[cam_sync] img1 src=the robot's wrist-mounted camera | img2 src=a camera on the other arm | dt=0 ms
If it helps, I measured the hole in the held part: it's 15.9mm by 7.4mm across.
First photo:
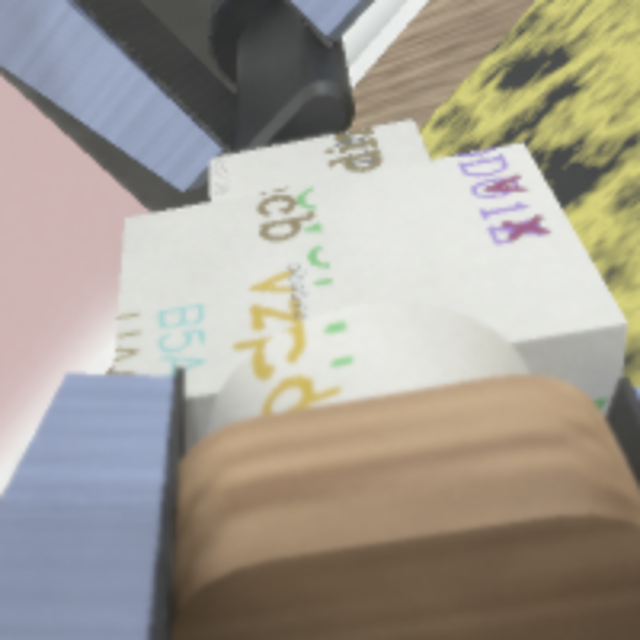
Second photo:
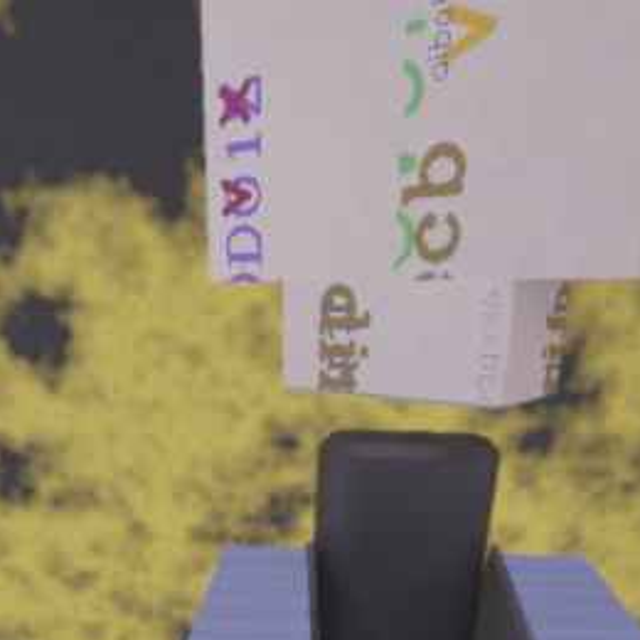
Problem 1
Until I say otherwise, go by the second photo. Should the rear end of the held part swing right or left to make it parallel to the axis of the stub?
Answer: right
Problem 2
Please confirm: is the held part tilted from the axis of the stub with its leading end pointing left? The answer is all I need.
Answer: no
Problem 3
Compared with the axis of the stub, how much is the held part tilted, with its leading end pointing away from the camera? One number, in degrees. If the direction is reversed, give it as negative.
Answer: -3
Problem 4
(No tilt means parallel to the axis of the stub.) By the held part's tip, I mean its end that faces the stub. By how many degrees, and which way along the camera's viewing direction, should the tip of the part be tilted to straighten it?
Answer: 3° away from the camera
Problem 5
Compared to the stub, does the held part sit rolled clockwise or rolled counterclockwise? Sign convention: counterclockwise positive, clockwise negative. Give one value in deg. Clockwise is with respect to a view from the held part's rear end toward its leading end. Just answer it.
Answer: -39
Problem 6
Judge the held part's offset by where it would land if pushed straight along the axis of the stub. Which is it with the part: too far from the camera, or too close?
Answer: Too far from the camera, 4 mm.
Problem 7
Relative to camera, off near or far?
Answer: Far
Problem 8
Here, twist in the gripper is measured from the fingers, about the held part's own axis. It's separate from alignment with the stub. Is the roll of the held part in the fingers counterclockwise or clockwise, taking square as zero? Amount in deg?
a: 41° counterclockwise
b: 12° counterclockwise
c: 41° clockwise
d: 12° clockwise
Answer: b
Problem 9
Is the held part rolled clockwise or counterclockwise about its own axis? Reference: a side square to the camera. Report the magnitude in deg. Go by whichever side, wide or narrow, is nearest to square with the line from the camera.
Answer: 29° clockwise
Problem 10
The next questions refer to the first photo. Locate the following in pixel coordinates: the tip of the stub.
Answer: (292, 147)
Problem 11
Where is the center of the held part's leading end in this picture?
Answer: (317, 191)
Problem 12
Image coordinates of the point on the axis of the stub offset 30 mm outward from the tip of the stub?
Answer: (303, 323)
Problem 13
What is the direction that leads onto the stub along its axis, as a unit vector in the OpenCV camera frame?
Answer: [0.03, -0.65, 0.76]
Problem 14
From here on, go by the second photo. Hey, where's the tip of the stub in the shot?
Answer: (410, 437)
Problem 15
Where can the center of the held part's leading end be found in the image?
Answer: (415, 391)
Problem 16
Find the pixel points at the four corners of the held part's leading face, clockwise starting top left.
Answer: (278, 389), (353, 377), (558, 393), (500, 410)
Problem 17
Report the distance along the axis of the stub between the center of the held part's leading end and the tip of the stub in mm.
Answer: 3 mm
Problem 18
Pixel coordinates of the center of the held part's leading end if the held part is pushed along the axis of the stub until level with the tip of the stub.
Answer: (411, 426)
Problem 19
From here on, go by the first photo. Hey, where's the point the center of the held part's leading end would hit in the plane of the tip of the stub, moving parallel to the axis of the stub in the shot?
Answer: (316, 177)
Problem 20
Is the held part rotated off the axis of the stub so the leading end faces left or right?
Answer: left
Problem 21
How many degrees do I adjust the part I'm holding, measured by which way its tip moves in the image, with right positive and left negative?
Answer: 3°
